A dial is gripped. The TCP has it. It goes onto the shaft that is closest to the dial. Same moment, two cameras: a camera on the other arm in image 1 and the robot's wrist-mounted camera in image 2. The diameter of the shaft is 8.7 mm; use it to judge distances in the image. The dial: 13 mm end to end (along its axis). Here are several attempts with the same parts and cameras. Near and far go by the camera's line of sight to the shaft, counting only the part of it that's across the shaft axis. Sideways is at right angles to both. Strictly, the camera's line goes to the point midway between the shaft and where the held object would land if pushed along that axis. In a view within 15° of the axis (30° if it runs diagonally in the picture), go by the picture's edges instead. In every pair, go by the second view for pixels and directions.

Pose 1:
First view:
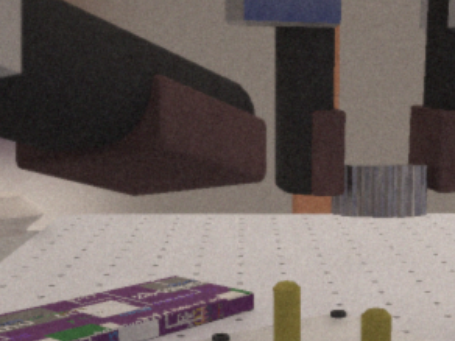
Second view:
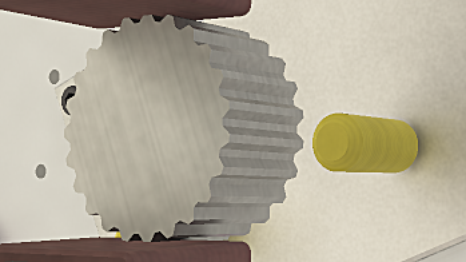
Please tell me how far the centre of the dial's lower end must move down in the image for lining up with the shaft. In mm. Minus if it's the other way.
0.0

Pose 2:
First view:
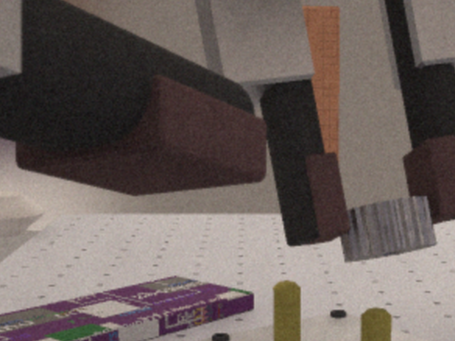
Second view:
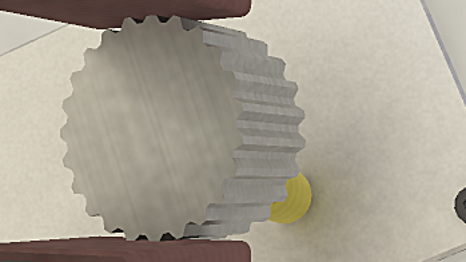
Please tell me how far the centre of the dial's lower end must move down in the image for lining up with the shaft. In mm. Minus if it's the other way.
3.4
